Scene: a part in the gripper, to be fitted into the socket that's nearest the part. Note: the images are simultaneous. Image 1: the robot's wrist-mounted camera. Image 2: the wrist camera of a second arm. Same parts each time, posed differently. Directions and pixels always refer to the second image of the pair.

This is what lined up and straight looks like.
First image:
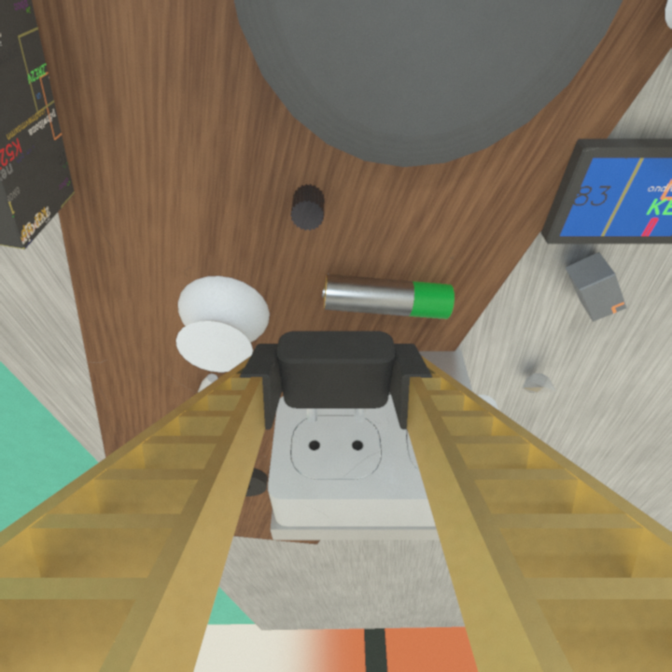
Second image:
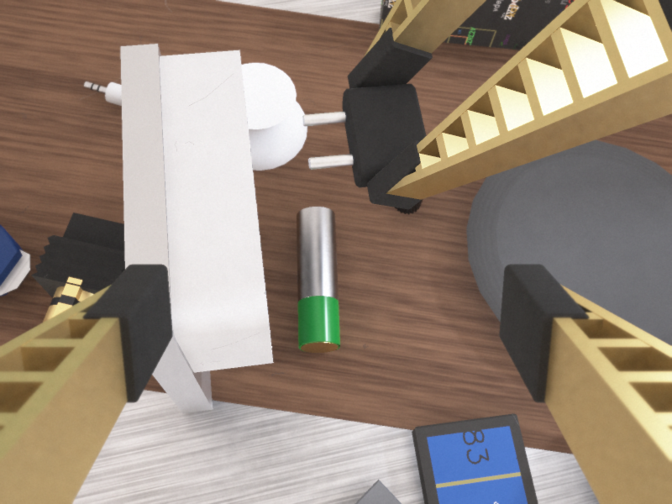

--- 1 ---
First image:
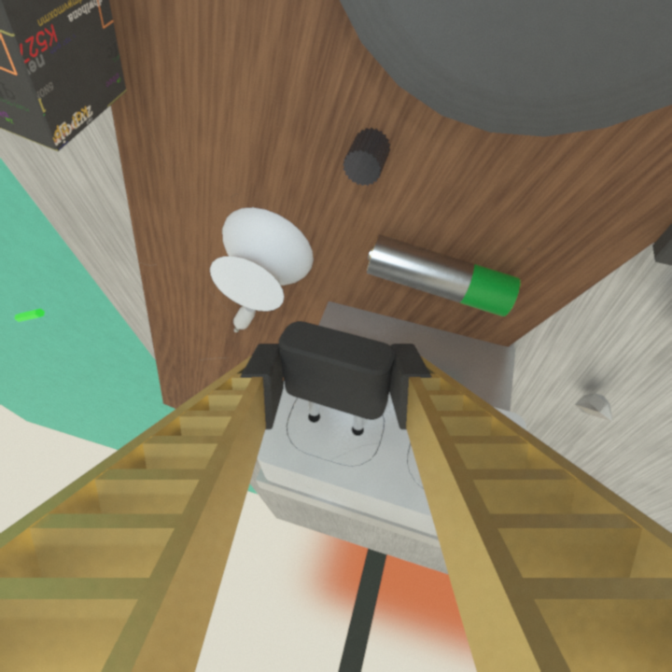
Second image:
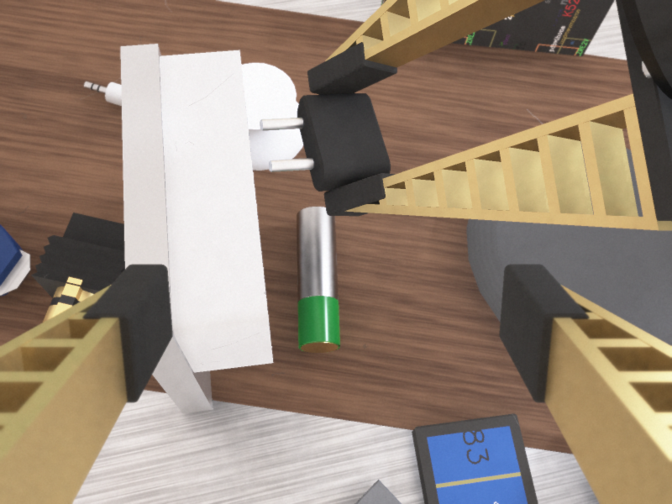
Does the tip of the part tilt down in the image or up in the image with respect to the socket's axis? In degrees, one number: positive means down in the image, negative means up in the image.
-1.9
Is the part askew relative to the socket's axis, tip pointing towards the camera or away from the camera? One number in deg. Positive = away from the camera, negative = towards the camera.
-10.7
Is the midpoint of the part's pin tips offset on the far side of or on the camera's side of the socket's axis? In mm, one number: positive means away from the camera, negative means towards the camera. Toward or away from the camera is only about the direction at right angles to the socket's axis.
-0.3
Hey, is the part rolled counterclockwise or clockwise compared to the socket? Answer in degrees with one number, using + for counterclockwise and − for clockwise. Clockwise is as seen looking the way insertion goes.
-3.4
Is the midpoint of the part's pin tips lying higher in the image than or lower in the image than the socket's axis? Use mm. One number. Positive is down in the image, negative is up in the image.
-0.1

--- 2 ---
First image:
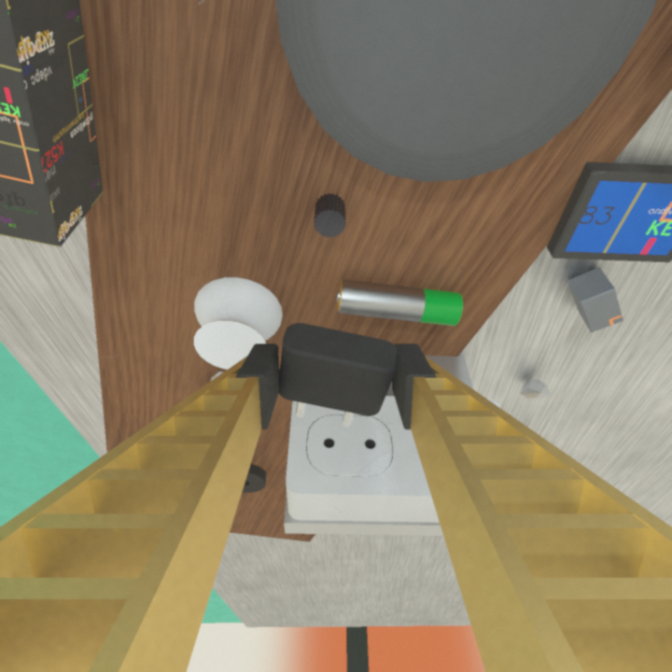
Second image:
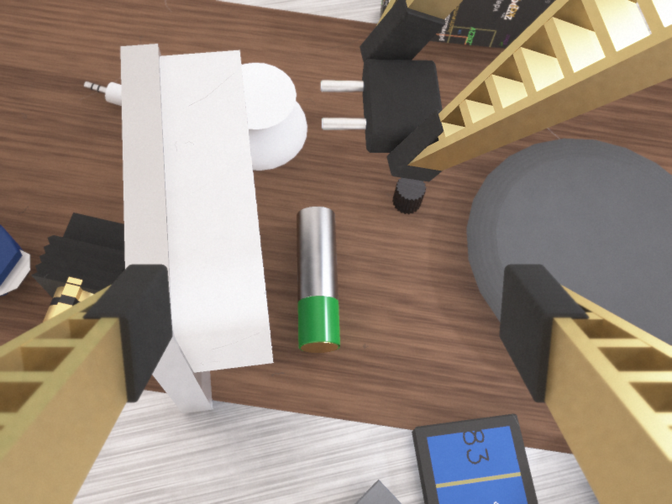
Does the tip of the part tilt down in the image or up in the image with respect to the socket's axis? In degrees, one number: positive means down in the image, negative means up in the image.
-5.5
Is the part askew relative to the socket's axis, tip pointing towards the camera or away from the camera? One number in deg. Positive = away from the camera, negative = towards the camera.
3.7
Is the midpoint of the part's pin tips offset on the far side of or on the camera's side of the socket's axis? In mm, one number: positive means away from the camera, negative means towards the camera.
2.6
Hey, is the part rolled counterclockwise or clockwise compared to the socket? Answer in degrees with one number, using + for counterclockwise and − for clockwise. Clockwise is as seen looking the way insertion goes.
-7.5
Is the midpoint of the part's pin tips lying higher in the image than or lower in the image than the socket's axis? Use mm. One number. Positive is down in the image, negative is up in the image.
-13.3

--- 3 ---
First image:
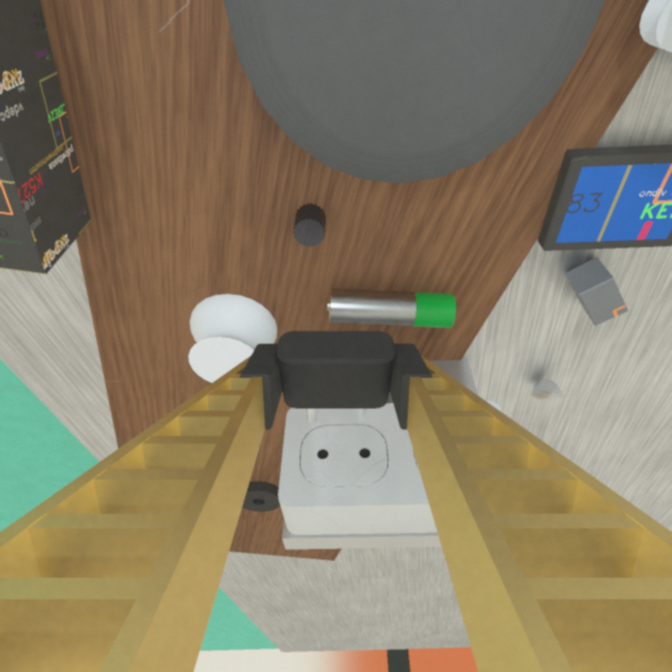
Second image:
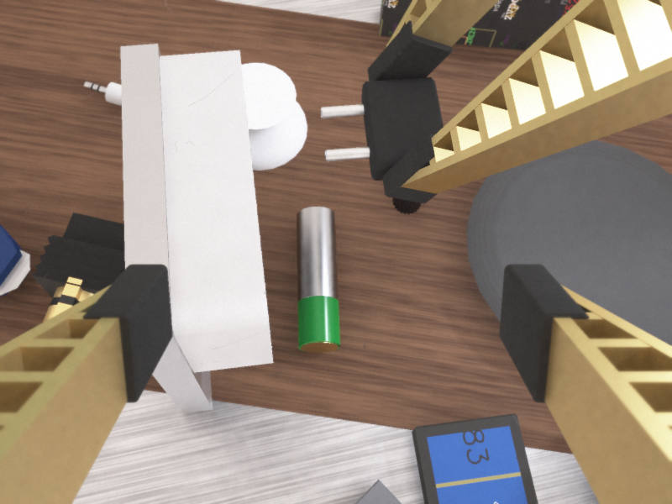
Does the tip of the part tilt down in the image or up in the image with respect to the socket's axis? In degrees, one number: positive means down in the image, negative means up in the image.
-1.0
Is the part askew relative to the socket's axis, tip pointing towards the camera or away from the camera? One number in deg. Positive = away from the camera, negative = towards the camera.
3.3
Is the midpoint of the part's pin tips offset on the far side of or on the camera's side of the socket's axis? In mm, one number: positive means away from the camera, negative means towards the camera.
0.6
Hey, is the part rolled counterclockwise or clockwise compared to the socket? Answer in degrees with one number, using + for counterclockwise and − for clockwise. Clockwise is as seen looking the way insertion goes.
0.0
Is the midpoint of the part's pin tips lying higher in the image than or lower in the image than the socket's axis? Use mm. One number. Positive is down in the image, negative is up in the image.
-2.3

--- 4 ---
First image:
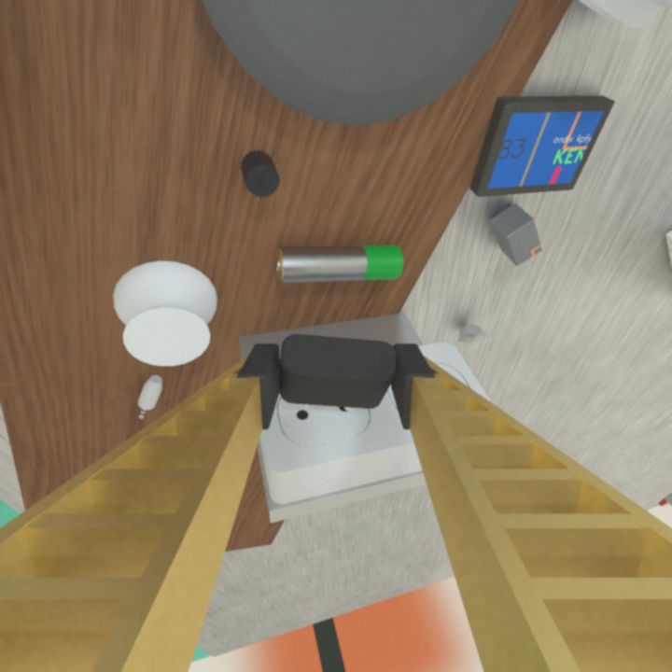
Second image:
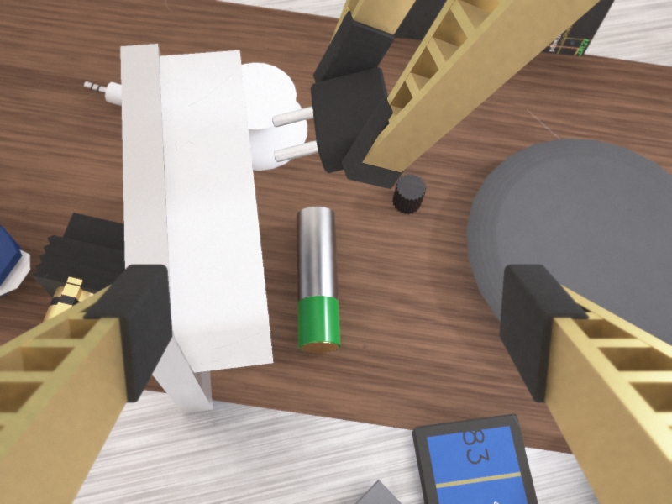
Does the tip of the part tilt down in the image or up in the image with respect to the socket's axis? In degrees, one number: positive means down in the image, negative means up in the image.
8.6
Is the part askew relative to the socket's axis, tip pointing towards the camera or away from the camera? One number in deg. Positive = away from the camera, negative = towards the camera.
11.9
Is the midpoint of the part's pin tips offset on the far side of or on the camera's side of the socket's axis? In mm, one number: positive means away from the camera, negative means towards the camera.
-3.0
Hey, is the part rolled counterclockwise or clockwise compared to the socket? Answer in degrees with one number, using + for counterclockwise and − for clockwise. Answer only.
-15.9
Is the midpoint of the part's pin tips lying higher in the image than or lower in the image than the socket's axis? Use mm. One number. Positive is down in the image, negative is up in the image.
-2.1

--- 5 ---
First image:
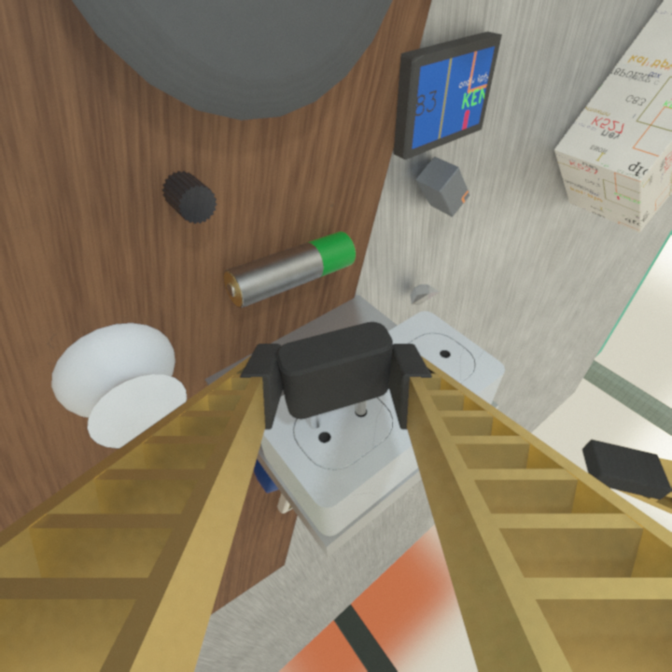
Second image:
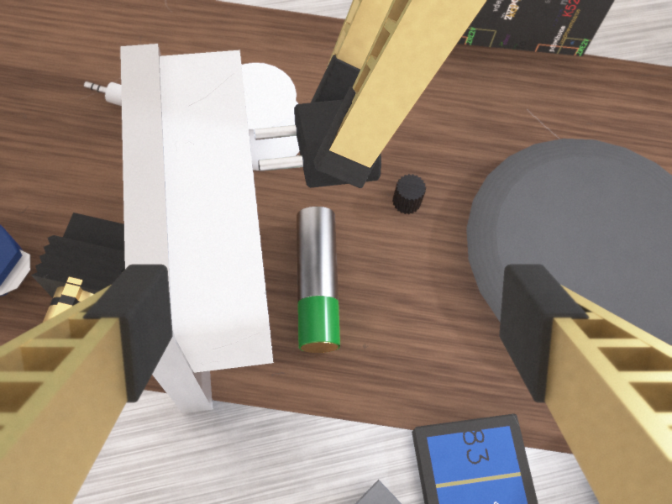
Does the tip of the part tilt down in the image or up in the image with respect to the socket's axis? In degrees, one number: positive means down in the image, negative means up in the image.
0.7
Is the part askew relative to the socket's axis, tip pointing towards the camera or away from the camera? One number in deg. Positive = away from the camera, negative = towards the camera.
-0.5
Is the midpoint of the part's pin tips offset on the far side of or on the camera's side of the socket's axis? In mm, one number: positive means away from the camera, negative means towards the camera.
2.3
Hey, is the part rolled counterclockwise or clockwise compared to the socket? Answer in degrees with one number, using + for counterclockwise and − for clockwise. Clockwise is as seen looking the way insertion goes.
-19.8
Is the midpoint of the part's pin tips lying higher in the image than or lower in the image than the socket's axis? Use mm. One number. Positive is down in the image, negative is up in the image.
1.2
